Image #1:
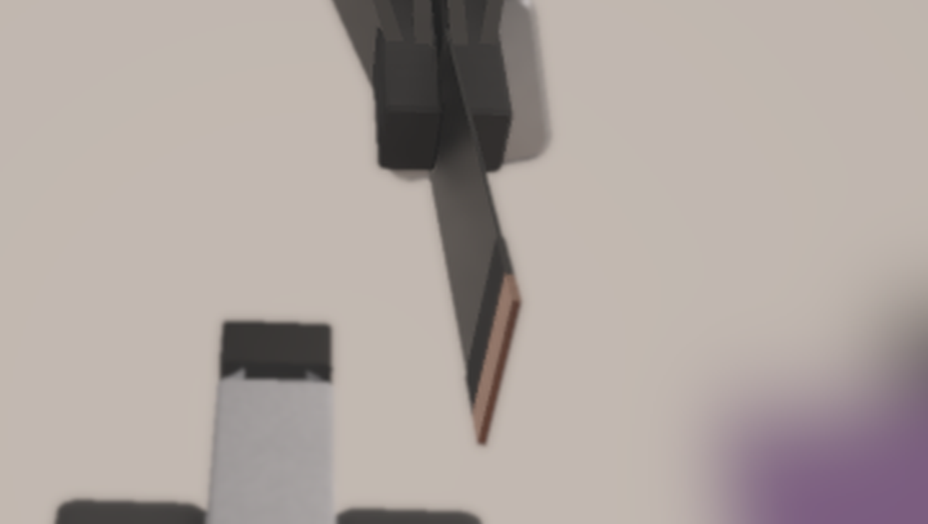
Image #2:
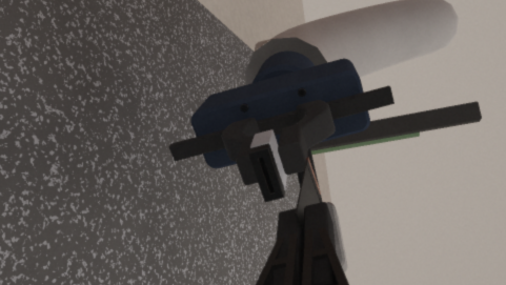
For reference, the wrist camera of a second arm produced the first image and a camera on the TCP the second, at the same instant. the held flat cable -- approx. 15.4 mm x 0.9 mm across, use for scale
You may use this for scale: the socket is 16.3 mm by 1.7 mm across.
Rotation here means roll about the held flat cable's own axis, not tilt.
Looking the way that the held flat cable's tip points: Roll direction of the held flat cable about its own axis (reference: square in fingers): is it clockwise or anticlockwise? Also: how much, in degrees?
Anticlockwise, 4°
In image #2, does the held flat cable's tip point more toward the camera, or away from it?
Away
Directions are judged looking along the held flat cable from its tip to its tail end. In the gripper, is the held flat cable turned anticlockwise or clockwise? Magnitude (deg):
Clockwise, 4°
